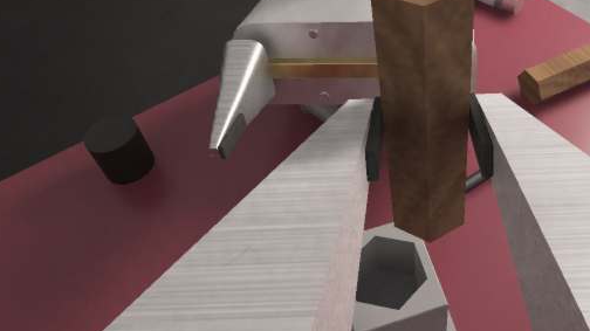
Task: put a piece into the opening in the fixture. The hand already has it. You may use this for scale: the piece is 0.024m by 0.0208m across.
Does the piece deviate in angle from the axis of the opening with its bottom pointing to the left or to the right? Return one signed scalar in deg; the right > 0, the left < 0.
1
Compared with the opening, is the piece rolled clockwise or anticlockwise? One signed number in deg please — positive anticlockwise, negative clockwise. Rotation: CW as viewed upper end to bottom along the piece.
-17
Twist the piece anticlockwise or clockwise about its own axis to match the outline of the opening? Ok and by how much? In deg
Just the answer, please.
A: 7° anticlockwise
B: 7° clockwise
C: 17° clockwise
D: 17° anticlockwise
D
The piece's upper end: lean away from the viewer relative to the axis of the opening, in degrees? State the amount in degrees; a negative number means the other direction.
3
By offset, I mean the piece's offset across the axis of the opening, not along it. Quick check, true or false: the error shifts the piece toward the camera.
False
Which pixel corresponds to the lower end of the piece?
(428, 208)
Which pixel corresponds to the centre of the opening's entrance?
(386, 270)
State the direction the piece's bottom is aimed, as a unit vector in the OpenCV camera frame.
[0.05, 0.74, 0.67]
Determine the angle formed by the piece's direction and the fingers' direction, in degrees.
66
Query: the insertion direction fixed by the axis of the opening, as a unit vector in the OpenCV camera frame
[0.03, 0.71, 0.71]
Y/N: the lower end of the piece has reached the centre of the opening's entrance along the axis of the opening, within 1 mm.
No
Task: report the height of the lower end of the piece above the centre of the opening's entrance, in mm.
27.1
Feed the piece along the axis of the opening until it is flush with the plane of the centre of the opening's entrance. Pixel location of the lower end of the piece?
(427, 252)
